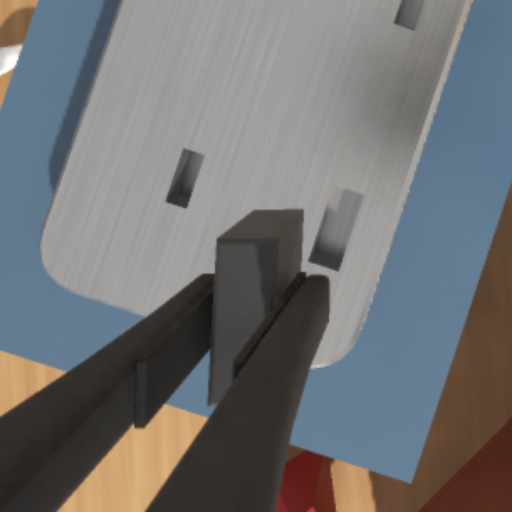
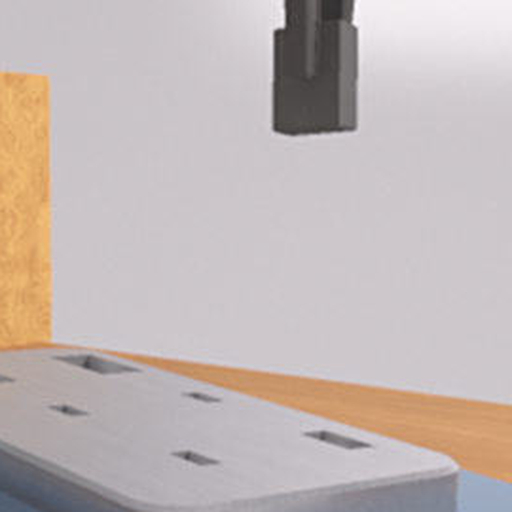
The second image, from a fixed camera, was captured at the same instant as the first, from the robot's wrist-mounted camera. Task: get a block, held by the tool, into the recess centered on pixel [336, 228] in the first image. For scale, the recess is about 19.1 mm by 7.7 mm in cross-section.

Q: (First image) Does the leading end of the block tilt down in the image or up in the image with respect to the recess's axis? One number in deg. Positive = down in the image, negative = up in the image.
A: 6
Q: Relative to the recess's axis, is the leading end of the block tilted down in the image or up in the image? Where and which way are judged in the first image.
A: Down
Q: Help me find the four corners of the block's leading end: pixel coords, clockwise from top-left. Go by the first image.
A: [258, 213], [300, 212], [295, 335], [252, 337]
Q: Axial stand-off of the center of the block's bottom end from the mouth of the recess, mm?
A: 68.3 mm
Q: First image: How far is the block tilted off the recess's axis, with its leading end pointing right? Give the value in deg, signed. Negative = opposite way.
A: -7
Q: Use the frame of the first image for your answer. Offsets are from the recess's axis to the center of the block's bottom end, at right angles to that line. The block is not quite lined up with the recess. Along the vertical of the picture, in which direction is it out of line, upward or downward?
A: Upward
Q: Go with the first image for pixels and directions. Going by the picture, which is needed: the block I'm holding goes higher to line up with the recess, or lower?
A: lower
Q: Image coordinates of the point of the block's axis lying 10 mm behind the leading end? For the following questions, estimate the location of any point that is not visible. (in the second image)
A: [314, 87]
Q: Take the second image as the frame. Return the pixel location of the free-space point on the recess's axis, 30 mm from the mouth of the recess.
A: [341, 308]
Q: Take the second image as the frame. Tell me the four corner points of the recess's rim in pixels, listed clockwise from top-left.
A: [298, 433], [324, 430], [376, 446], [349, 449]
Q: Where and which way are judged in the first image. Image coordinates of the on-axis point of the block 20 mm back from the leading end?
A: [248, 313]
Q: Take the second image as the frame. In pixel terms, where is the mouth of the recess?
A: [336, 439]
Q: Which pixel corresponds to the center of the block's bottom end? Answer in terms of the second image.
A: [314, 132]
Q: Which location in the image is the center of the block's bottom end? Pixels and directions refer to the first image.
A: [276, 274]
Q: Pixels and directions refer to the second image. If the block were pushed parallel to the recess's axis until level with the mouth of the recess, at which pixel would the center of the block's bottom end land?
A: [305, 428]
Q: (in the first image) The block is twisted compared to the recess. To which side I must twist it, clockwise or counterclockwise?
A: Clockwise
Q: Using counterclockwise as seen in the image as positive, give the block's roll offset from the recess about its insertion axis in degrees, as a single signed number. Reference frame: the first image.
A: 17
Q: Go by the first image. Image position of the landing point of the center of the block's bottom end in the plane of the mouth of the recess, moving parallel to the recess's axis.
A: [358, 175]
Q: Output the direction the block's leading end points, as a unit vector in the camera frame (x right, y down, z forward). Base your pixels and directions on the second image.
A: [-0.02, 1.00, 0.07]
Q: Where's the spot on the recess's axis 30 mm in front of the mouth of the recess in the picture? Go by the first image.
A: [305, 271]
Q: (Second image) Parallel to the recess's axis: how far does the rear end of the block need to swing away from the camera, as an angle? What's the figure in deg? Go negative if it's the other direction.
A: -9
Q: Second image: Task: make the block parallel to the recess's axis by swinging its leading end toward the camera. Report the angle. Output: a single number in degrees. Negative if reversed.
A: -9
